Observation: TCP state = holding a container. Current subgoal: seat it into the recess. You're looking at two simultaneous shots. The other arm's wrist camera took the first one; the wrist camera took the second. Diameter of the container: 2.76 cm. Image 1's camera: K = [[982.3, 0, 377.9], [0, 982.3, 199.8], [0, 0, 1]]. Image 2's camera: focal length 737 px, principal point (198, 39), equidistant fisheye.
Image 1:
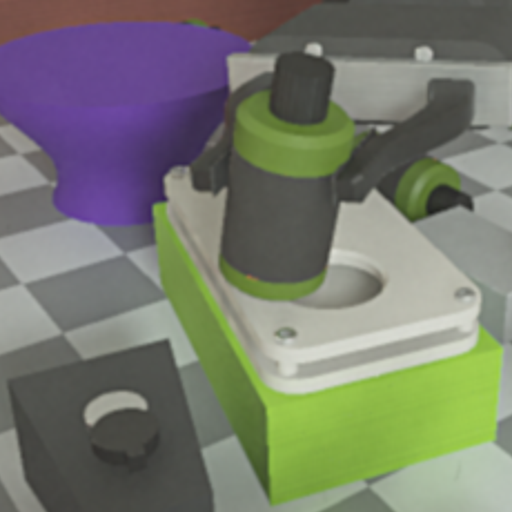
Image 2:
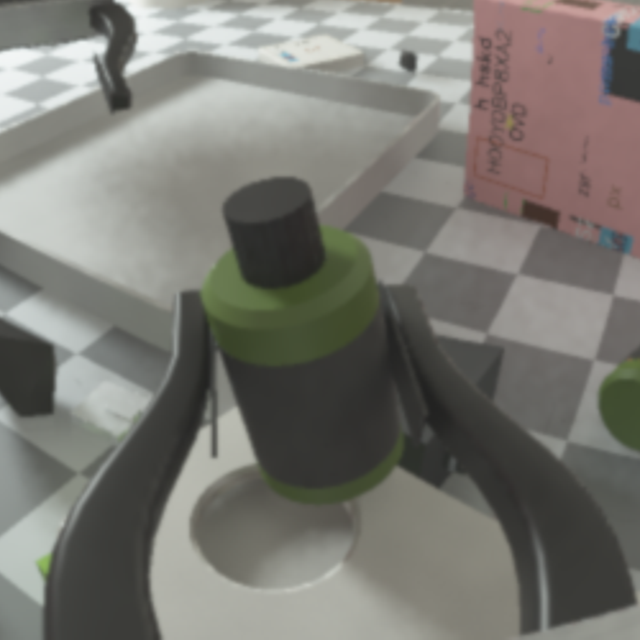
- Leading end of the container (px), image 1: (271, 272)
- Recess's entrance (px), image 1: (329, 277)
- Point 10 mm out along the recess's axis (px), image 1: (328, 244)
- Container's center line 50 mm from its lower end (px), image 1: (300, 97)
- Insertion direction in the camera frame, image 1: [-0.02, 0.90, 0.43]
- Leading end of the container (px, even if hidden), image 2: (332, 455)
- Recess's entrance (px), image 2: (275, 522)
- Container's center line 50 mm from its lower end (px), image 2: (278, 244)
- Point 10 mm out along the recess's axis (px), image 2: (274, 491)
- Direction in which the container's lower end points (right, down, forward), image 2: [0.26, 0.94, 0.24]
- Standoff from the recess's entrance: 5.5 mm
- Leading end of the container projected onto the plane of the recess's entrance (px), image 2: (331, 472)
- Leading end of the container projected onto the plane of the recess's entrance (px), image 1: (272, 291)
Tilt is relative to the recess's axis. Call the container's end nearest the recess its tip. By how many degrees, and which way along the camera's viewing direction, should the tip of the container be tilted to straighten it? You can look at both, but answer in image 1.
6° toward the camera
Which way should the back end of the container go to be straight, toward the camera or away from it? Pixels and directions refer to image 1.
Away from the camera, by 6°.
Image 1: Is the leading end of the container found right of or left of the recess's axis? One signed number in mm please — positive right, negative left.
-14.9
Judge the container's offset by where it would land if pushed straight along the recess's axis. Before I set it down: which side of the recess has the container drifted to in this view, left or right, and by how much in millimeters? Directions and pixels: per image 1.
Left, 14.9 millimeters
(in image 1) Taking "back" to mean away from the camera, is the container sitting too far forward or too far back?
too far forward
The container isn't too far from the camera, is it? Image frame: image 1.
No, it isn't.
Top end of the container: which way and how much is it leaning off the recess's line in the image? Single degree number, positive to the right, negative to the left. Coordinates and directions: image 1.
9°
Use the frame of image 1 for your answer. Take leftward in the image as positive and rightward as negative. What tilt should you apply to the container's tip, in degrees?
-9°
